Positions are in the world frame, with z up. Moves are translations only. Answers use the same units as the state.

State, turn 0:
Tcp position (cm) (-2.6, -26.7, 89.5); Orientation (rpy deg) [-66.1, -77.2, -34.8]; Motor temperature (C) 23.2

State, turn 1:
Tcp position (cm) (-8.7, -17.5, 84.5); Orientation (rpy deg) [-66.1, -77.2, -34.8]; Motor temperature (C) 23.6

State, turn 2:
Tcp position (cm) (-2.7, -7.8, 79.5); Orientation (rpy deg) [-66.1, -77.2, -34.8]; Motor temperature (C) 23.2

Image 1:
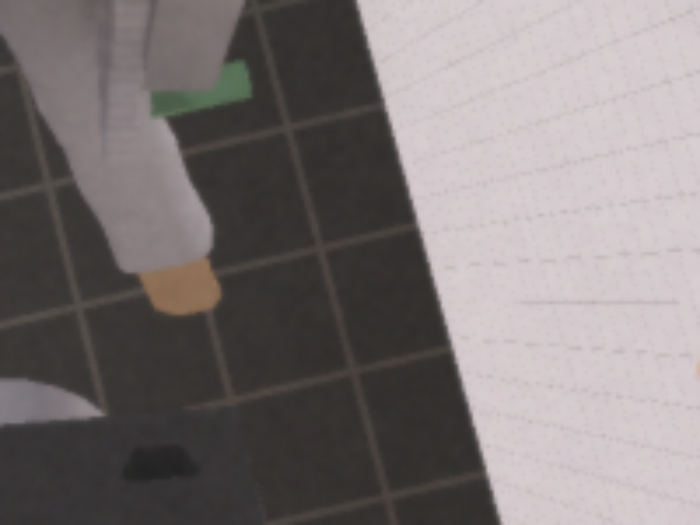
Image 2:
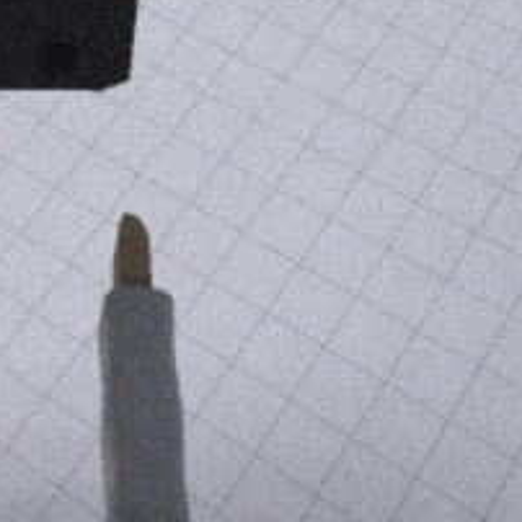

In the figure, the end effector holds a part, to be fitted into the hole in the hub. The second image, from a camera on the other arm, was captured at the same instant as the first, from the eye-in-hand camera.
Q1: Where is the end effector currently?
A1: (-2.7, -7.8, 79.5)
